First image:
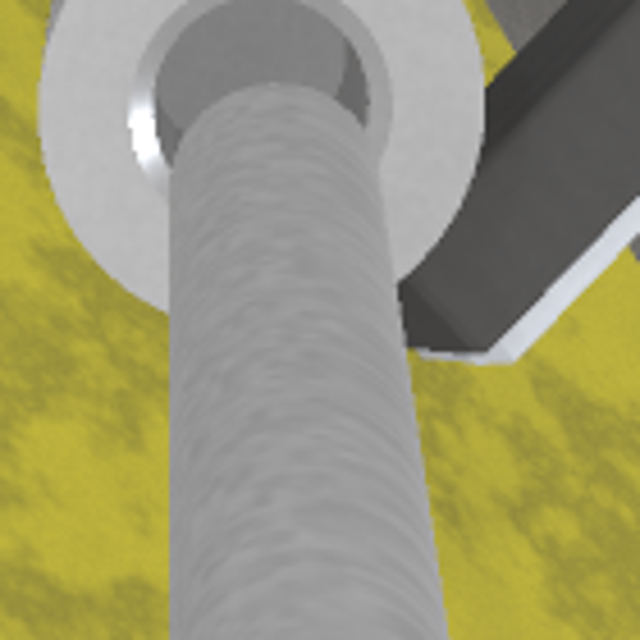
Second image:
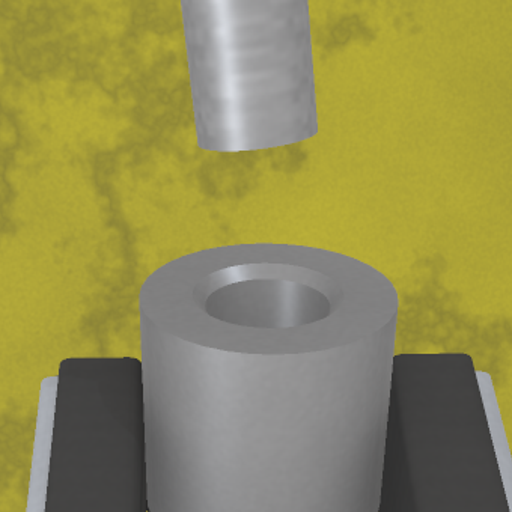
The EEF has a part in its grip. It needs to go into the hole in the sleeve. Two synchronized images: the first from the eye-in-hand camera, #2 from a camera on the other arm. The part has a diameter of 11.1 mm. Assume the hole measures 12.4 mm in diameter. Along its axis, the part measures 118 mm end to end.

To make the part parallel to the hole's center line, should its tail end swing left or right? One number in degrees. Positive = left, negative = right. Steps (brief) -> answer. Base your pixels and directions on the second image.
Tip at (257, 137)
10 mm back along its center line: (246, 23)
If it were straight, that would be at (259, 24)
The difference has a component of 13.6 px left
At about 11.38 px/mm, that's 13.6 / 11.38 = 1.2 mm
Its tail end leans asin(1.2 / 10) = 7° that way, so its tip points right
Final answer: -7
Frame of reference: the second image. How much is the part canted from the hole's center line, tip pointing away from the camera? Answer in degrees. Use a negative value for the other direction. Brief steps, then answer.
If it were straight, the part would be seen about 72° from end-on
It's seen about 79° from end-on
Its tail end leans 79 - 72 = 7° farther from the camera, so its tip points closer to the camera
Final answer: -7
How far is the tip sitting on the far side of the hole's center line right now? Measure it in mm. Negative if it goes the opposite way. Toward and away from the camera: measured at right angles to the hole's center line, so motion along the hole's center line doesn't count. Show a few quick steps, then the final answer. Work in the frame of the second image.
Tip at (257, 137), hole at (267, 293)
Gap along the axis ≈ 15.4 mm
Pushed straight in, it lands at (254, 289)
Its miss has a component of 4.1 px farther from the camera
Scale that way ≈ 4.32 px/mm
Offset = 4.1 / 4.32 = 0.9 mm
Final answer: 0.9
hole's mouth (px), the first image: (261, 110)
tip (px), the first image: (274, 186)
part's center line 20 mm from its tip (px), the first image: (285, 327)
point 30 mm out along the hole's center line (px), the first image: (285, 204)
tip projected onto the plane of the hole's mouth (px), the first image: (263, 139)
